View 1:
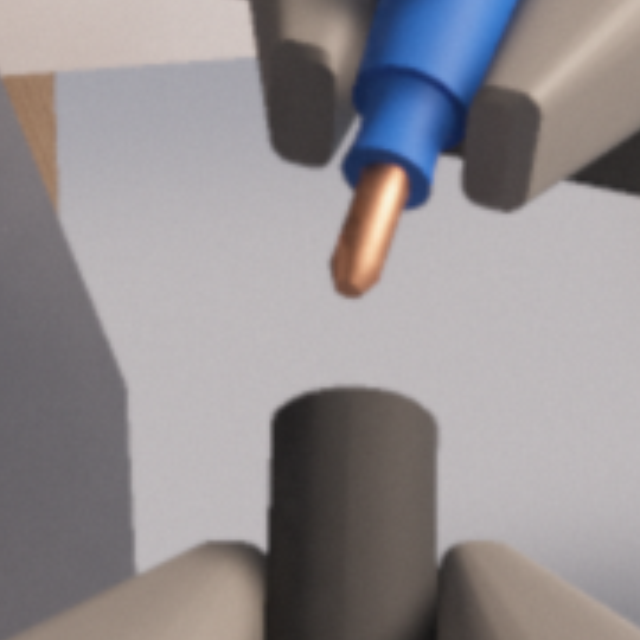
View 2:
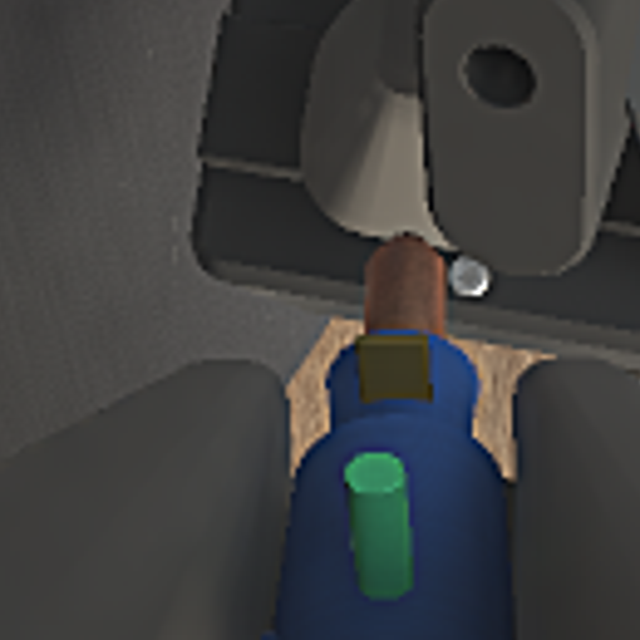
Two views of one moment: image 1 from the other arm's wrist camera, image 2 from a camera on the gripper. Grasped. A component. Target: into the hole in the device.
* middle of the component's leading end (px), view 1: (347, 290)
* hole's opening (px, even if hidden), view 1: (357, 477)
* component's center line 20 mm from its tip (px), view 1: (398, 141)
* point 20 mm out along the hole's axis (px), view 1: (360, 299)
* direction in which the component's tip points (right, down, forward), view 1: [-0.25, 0.90, -0.35]
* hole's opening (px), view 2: (498, 77)
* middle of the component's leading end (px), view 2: (407, 249)
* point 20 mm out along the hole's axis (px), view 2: (431, 245)
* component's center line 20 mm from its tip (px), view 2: (401, 441)
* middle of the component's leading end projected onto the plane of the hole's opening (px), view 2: (480, 68)
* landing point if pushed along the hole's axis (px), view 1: (343, 479)
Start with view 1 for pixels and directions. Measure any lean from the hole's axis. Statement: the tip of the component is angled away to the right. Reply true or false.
false
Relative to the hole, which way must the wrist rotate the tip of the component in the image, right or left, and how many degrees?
Right, 15 degrees
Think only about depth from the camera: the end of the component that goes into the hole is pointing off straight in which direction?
Toward the camera
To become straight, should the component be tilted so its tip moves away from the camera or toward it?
It should be tilted so its tip moves away from the camera.
